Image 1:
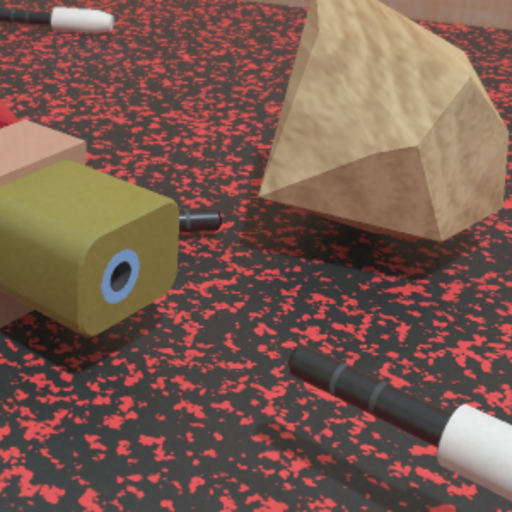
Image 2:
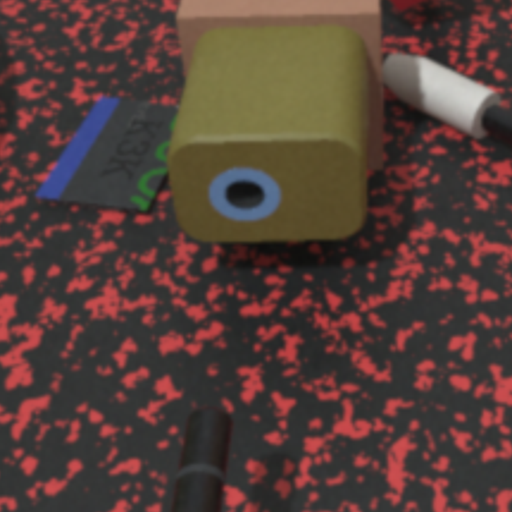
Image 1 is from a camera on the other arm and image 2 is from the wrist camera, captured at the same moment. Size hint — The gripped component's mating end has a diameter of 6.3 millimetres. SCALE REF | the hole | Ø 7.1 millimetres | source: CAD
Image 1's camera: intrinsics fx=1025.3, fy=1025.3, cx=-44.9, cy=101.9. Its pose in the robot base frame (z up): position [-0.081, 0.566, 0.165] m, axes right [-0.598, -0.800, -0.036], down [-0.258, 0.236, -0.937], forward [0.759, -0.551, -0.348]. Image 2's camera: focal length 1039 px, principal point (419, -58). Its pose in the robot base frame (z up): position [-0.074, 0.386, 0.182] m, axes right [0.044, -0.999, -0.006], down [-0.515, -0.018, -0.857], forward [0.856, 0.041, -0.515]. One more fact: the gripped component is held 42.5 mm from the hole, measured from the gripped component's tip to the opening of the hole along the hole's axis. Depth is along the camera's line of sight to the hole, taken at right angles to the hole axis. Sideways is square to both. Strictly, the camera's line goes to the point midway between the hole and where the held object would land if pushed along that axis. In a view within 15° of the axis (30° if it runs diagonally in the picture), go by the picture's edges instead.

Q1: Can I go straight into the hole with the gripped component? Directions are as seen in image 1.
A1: Yes. It's lined up and straight, so slide it straight in.
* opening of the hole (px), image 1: (120, 276)
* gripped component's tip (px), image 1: (294, 358)
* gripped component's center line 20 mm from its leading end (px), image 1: (396, 407)
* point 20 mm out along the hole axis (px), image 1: (196, 311)
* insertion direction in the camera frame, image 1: [-0.66, -0.24, 0.72]
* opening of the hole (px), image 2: (244, 194)
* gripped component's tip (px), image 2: (211, 416)
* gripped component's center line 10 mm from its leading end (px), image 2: (200, 485)
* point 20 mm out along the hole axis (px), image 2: (230, 286)
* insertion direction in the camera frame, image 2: [-0.03, -0.51, 0.86]
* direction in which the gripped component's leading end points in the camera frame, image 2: [-0.03, -0.52, 0.85]
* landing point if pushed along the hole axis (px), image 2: (245, 195)
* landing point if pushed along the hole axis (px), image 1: (120, 276)

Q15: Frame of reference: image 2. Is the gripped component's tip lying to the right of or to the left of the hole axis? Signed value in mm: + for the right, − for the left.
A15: 0.2
